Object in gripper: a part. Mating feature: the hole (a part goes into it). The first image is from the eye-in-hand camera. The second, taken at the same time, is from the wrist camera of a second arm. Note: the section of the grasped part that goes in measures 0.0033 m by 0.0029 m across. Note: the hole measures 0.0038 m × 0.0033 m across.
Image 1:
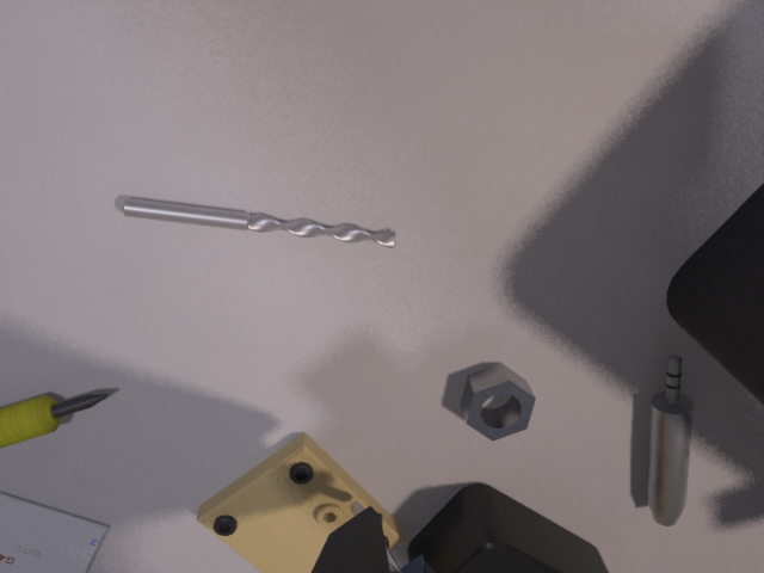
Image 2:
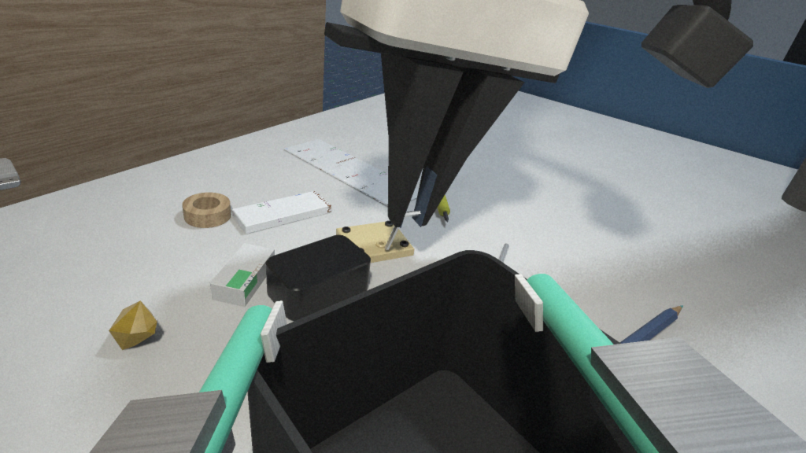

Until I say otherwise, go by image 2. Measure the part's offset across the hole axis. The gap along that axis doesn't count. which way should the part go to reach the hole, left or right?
left
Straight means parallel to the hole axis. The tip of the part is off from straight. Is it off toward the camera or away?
away
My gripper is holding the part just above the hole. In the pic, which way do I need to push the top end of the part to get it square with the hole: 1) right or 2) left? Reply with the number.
2
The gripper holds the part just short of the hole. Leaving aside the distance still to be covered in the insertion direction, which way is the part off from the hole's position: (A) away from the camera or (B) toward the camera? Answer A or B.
B
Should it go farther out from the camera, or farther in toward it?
Farther out from the camera, 7.7 mm.
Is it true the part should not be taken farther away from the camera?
No
